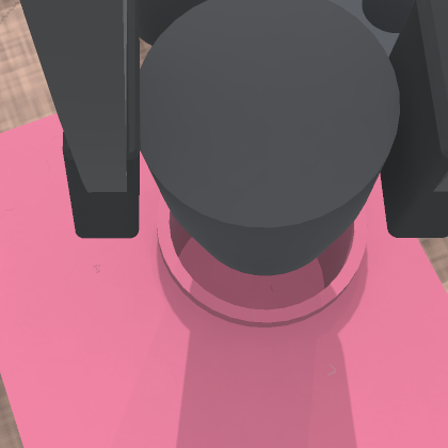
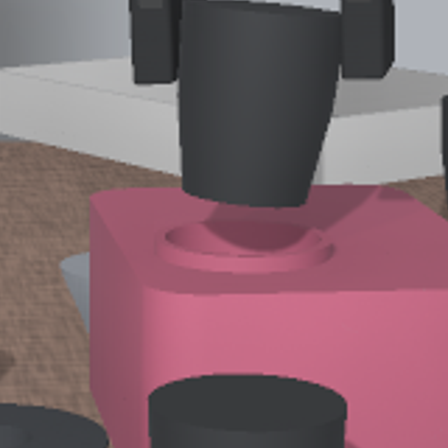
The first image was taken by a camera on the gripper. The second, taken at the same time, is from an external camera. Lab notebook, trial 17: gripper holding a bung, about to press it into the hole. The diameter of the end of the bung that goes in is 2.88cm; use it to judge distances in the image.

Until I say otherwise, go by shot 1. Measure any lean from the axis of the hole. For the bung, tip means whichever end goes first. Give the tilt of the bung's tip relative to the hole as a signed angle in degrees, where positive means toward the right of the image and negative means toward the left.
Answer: +4°
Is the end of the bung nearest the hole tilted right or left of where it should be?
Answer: right
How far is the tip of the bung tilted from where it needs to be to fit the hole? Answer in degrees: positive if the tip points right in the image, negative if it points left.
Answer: +4°
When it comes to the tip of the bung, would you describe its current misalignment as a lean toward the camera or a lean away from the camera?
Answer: Away
